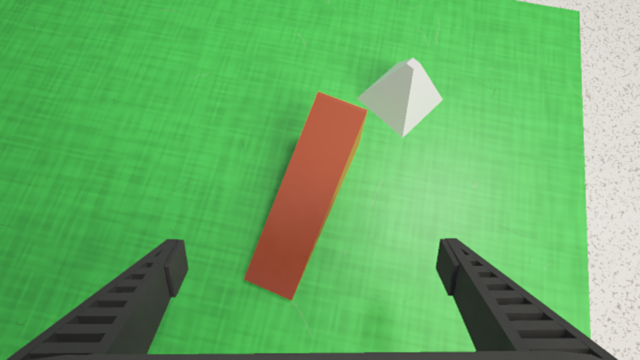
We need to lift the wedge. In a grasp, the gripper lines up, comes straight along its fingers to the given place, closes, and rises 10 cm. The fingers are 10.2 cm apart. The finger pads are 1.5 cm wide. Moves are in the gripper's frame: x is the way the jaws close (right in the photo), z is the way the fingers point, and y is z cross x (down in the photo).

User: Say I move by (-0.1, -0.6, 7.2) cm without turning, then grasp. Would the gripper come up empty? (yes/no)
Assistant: no

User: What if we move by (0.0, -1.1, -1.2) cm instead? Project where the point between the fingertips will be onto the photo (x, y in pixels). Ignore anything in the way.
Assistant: (312, 248)

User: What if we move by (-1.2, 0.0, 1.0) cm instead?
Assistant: (285, 239)

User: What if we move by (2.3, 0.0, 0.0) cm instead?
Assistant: (369, 253)
